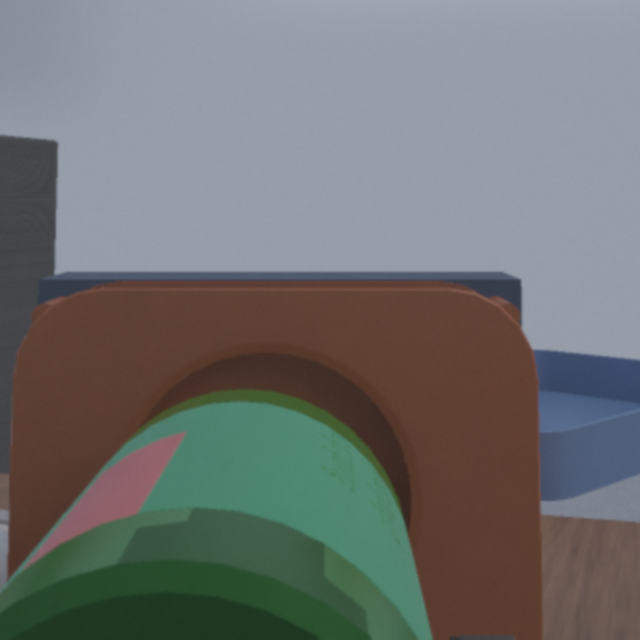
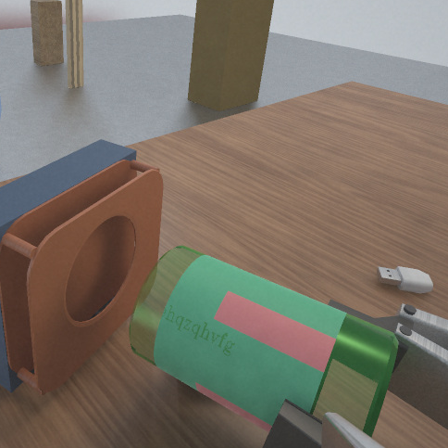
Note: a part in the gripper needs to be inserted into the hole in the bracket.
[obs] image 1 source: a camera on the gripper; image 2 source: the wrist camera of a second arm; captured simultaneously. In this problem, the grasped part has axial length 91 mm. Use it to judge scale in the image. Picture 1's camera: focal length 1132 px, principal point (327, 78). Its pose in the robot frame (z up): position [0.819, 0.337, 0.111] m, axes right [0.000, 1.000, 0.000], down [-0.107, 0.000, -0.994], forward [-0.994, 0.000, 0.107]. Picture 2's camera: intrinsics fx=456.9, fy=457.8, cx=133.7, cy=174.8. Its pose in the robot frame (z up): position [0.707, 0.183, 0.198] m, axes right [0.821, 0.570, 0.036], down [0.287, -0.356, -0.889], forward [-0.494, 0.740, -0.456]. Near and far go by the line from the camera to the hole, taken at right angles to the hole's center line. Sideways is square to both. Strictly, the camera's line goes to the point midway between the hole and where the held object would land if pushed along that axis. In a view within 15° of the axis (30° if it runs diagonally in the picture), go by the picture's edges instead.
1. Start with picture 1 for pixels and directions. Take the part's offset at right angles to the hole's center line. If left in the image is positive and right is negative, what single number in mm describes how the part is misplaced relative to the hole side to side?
+1.5 mm

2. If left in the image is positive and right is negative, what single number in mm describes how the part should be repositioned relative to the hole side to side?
-1.5 mm
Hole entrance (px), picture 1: (264, 503)
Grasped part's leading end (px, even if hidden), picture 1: (244, 553)
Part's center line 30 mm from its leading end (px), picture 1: (228, 623)
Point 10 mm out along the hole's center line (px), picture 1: (261, 517)
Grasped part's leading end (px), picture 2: (159, 298)
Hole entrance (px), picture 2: (105, 269)
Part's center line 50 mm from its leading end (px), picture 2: (265, 350)
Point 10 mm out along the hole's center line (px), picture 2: (121, 277)
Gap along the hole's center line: 32.5 mm
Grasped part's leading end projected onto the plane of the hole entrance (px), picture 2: (103, 270)
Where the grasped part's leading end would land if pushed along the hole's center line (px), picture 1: (257, 500)

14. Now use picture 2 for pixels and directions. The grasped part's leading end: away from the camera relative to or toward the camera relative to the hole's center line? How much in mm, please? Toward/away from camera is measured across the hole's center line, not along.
Toward, 1.4 mm

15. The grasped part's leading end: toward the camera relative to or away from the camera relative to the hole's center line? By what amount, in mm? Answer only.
Toward, 1.4 mm
